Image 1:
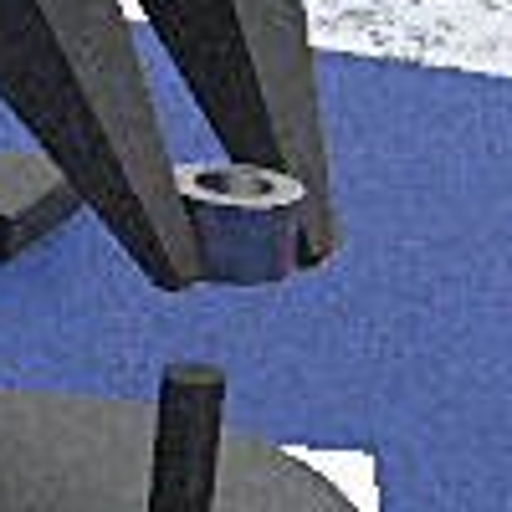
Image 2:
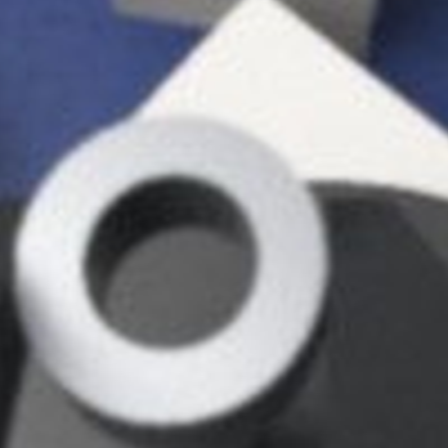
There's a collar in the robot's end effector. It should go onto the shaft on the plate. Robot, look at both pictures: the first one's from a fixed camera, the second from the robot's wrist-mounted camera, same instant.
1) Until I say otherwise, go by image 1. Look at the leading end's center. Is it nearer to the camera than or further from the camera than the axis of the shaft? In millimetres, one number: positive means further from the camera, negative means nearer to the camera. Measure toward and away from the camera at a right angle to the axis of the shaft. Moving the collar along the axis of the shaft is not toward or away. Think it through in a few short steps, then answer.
Leading end at [222, 262], shaft at [193, 372]
Gap along the axis ≈ 17.1 mm
Pushed straight on, it lands at [210, 380]
Its miss has a component of 6.7 px nearer to the camera
Scale that way ≈ 2.51 px/mm
Offset = 6.7 / 2.51 = 2.7 mm
Answer: -2.7
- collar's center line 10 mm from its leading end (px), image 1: [232, 192]
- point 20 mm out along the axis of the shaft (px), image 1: [207, 234]
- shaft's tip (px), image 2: [200, 411]
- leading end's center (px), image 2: [186, 308]
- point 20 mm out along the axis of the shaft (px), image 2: [181, 355]
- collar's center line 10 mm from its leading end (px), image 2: [172, 265]
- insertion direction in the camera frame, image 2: [0.00, 0.50, 0.86]
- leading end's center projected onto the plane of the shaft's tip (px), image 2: [201, 361]
